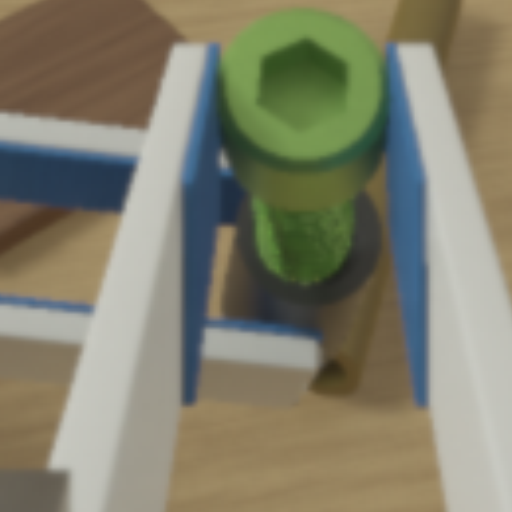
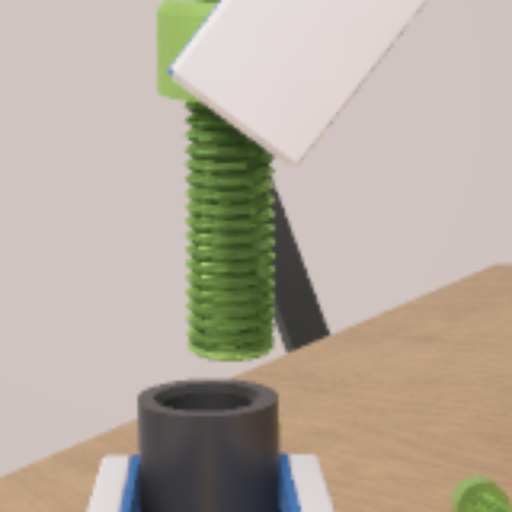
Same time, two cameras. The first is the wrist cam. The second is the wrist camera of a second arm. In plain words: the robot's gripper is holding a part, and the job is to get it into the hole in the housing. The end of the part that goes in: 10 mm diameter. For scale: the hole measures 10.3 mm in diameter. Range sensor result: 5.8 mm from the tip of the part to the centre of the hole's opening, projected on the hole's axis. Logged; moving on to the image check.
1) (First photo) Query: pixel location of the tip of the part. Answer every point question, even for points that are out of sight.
[304, 236]

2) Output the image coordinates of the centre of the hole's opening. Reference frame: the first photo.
[309, 231]

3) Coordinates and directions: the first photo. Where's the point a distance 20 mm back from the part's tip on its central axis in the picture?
[303, 164]

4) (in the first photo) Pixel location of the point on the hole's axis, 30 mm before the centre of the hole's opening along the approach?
[343, 119]

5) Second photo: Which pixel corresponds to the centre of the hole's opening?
[207, 396]

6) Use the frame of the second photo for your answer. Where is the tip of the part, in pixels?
[230, 347]

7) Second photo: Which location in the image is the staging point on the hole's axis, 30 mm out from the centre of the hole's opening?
[201, 129]

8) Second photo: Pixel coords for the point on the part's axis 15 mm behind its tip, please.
[229, 215]

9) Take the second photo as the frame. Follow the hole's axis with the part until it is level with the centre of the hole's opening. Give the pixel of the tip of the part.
[231, 398]

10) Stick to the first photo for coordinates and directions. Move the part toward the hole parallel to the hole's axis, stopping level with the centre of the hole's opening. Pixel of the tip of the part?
[298, 255]

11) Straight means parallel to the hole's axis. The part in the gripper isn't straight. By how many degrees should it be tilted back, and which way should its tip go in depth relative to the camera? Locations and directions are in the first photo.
2.3°, tip toward the camera

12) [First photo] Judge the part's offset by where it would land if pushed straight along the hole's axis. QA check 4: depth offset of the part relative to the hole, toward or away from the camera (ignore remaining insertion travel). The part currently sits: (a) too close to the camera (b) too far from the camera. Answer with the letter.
a

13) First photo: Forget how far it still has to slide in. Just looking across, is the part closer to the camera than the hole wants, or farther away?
closer

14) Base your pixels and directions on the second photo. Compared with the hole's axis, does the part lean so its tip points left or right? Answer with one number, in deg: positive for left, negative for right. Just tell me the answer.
+0.9
